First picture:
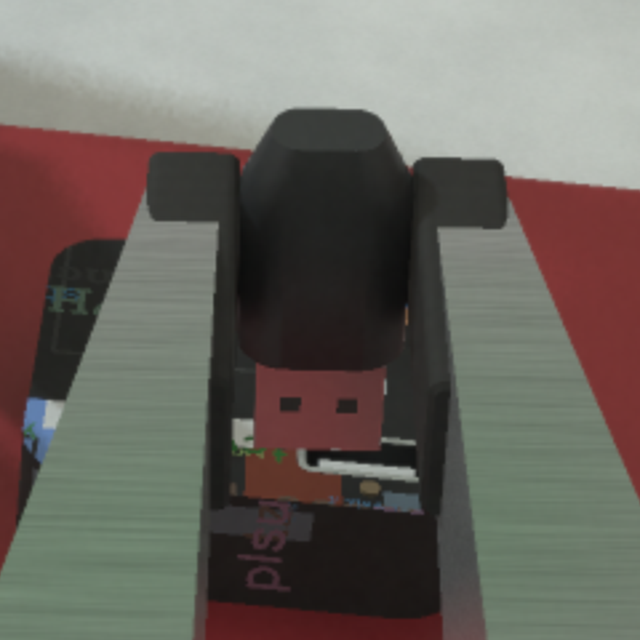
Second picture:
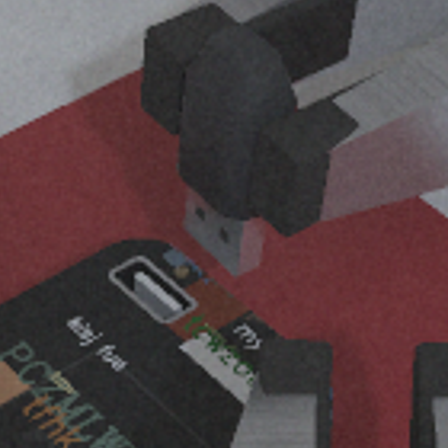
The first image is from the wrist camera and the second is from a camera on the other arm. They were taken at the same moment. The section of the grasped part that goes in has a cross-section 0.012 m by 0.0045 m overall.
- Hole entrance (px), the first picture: x=367, y=456
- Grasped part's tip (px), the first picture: x=316, y=435
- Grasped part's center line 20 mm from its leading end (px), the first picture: x=323, y=267
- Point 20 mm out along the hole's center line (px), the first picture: x=396, y=291
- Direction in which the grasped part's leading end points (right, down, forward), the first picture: [-0.01, 0.83, 0.55]
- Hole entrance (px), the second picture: x=152, y=289
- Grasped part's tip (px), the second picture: x=221, y=247
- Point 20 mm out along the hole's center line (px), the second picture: x=145, y=183
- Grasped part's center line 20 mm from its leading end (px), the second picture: x=234, y=139
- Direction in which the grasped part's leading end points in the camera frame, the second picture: [-0.12, 0.68, 0.72]
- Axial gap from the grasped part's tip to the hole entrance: 8.0 mm
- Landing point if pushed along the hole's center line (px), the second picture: x=222, y=287
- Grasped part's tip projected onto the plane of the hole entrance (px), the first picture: x=306, y=500

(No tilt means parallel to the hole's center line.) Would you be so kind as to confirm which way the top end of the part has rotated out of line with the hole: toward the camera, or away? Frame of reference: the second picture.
Toward

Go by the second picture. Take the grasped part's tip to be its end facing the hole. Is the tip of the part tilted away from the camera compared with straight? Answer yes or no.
yes

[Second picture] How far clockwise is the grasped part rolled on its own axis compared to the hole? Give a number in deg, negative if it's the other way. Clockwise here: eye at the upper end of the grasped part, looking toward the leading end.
0

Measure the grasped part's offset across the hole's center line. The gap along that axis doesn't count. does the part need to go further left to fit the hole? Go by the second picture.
yes

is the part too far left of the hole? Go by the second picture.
no

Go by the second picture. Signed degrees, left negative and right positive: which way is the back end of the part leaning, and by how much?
+6°
